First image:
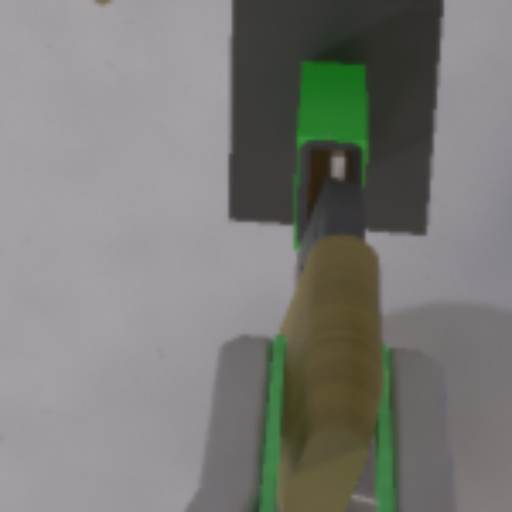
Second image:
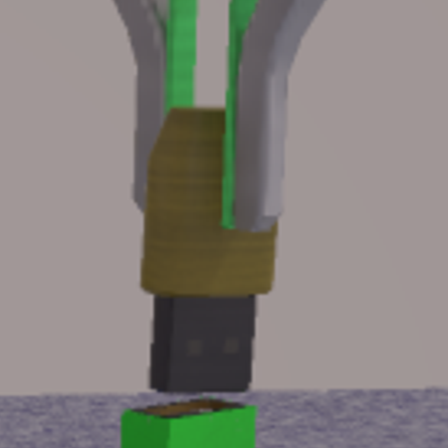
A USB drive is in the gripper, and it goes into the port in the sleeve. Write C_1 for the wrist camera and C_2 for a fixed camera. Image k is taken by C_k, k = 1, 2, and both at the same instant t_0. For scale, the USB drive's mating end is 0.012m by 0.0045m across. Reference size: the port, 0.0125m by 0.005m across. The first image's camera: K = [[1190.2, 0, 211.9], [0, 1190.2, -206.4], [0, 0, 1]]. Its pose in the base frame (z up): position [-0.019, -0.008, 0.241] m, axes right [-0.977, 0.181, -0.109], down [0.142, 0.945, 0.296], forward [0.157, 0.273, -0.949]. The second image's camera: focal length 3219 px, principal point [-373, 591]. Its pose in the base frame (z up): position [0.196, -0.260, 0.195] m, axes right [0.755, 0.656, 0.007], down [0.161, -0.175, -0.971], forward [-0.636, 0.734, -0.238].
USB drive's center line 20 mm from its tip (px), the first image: [327, 357]
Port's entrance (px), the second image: [189, 408]
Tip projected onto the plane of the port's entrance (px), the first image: [330, 210]
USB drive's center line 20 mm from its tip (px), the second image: [210, 225]
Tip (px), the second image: [199, 390]
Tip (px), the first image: [330, 221]
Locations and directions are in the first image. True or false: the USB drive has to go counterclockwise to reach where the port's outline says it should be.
True.
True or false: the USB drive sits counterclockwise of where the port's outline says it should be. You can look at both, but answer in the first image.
False.
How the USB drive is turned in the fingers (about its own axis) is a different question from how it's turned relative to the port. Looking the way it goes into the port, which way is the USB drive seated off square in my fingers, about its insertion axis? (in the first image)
Clockwise
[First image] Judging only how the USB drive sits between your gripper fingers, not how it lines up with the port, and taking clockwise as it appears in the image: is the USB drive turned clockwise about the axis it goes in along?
Yes
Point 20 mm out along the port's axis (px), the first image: [326, 322]
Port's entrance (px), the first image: [329, 196]
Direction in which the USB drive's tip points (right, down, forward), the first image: [0.11, -0.33, 0.94]
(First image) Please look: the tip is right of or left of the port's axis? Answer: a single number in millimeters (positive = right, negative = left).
0
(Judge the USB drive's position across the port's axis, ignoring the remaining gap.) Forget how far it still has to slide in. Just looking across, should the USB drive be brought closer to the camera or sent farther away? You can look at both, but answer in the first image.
closer
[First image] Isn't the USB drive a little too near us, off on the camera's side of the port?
No
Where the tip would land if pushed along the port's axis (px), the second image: [198, 406]
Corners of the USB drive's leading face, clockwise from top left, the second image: [147, 389], [230, 385], [251, 391], [167, 394]
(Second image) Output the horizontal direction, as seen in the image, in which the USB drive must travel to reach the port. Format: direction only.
left
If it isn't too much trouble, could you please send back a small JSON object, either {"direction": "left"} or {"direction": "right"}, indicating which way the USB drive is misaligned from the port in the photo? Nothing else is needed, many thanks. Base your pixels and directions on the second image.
{"direction": "right"}
